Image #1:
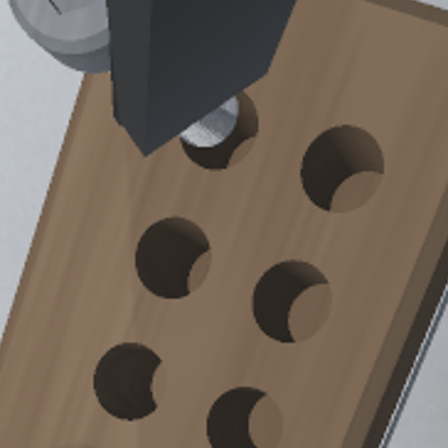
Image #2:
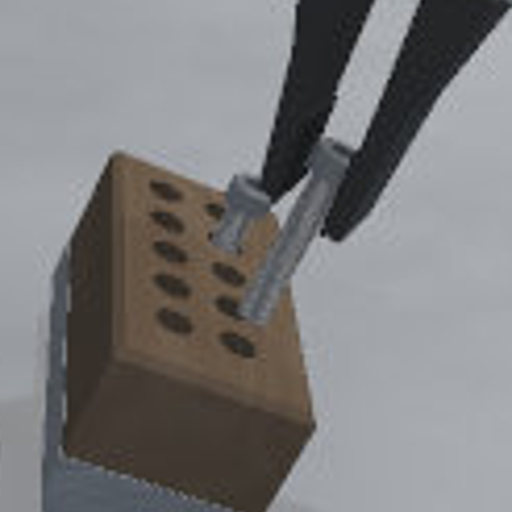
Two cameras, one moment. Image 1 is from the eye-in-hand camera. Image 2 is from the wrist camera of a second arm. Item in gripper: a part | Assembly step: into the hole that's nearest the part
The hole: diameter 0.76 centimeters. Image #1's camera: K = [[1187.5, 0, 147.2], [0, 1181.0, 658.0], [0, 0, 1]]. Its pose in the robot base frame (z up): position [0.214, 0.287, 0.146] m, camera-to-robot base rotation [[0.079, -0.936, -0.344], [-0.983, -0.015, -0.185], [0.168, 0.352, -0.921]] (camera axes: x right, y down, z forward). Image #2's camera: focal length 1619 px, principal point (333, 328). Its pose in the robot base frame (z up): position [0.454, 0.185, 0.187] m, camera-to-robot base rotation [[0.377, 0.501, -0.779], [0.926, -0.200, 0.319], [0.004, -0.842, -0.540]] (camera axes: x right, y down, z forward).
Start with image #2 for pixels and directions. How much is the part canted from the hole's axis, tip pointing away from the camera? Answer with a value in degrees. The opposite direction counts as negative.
0
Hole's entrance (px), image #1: (218, 127)
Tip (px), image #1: (206, 112)
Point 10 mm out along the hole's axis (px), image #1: (192, 100)
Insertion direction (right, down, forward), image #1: [0.27, -0.19, 0.94]
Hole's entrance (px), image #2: (238, 344)
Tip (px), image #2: (251, 316)
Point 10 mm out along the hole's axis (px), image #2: (262, 300)
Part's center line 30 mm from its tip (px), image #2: (328, 178)
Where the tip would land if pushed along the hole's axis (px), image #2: (236, 343)
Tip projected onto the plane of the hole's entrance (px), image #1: (221, 129)
